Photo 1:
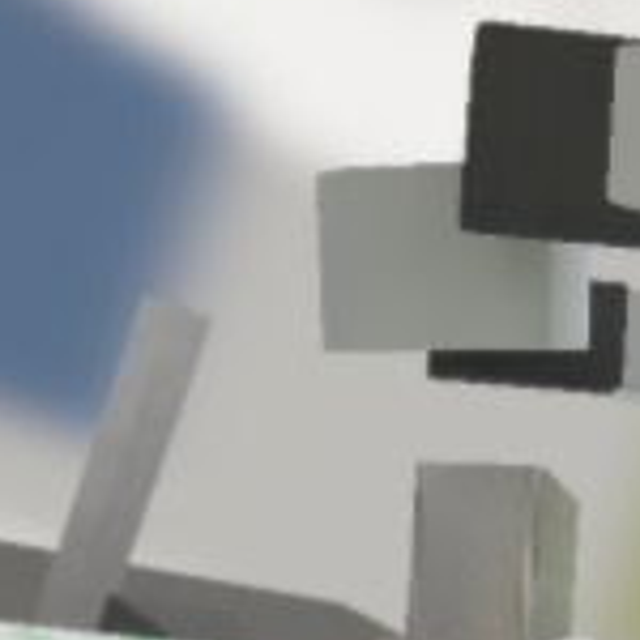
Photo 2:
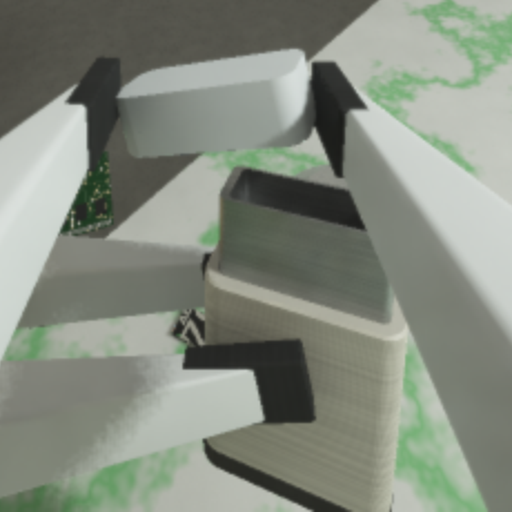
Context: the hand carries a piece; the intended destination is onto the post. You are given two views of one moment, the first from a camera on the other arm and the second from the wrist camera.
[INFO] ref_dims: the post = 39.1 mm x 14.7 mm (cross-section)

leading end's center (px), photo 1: (475, 350)
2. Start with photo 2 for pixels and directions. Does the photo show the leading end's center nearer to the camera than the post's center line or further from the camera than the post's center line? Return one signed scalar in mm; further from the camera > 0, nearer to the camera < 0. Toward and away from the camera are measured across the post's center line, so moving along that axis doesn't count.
+4.9
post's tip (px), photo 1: (509, 485)
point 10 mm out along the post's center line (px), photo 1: (513, 410)
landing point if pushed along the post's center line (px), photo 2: (221, 177)
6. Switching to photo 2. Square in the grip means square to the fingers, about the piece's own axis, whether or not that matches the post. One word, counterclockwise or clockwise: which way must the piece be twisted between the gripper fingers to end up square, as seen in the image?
counterclockwise
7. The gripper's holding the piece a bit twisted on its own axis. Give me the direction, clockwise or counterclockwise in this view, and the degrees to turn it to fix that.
Counterclockwise, 19°
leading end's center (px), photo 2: (222, 131)
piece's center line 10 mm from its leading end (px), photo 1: (475, 254)
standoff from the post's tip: 12.2 mm
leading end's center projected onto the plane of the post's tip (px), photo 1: (468, 461)
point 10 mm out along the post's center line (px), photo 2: (309, 158)
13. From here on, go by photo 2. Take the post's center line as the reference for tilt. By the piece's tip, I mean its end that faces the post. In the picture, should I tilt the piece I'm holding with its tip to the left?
Yes
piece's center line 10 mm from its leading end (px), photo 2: (212, 92)
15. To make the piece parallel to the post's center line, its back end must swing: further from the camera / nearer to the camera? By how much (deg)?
4° nearer
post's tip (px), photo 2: (307, 198)
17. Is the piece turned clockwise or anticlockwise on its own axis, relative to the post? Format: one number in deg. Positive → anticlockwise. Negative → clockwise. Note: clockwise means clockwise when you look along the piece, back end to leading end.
+1
